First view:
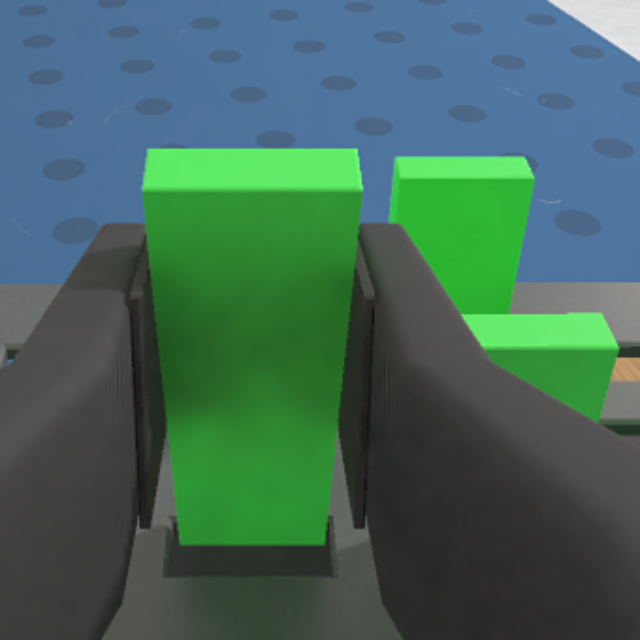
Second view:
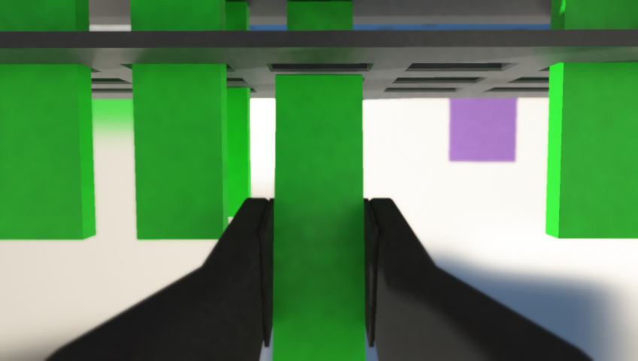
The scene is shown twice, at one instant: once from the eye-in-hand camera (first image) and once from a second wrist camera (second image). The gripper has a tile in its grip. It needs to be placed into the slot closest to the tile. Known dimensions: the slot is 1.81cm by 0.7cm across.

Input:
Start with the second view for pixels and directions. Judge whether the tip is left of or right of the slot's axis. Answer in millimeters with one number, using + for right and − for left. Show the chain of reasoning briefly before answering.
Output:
Tip at (319, 78), slot at (320, 67)
Gap along the axis ≈ 1.7 mm
Pushed straight in, it lands at (318, 69)
Its miss has a component of 1.1 px left
Scale that way ≈ 5.36 px/mm
Offset = 1.1 / 5.36 = 0.2 mm
Answer: -0.2
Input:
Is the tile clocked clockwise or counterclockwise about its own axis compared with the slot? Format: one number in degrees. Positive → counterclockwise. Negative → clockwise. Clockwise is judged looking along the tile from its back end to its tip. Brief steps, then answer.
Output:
Across its tip, its midline runs from (276, 78) to (361, 78)
Matched to the slot, that would run from (276, 78) to (361, 78)
So it's rolled about 0°
Answer: 0
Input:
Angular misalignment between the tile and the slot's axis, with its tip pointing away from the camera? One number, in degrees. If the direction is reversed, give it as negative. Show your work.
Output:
Tip at (319, 78)
50 mm back along its center line: (319, 352)
If it were straight, that would be at (319, 337)
The difference has a component of 18.4 px closer to the camera
At about 2.28 px/mm, that's 18.4 / 2.28 = 8.1 mm
Its back end leans asin(8.1 / 50) = 9° that way, so its tip points farther from the camera
Answer: 9
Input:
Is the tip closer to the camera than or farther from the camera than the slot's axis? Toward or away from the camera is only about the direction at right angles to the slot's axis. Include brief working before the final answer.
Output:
The second view: tip at (319, 78), slot at (320, 67)
The first view: tip at (252, 524), slot at (250, 545)
Let g be the gap along the axis, d the offset away from the second view's camera, and s the offset to the right in the second view
s ≈ -0.2 mm
In the second view it looks 2.0 mm out along the axis: 0.98 g + 0.18 d = 2.0
In the first view it looks 2.2 mm out along the axis: 0.59 g + 0.81 d = 2.2
Solving: g = 1.8 mm, d = 1.4 mm
Answer: farther
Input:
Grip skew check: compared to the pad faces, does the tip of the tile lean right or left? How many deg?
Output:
0°
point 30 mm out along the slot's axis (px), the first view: (249, 344)
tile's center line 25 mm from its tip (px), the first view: (252, 391)
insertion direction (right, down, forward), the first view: [0.00, 0.84, 0.54]
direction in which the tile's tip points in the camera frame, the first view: [0.00, 0.75, 0.67]
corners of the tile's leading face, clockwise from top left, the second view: (275, 74), (362, 74), (360, 82), (277, 82)
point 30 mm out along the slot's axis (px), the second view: (320, 228)
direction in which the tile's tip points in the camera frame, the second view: [0.00, -0.99, 0.10]
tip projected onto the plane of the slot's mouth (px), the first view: (252, 534)
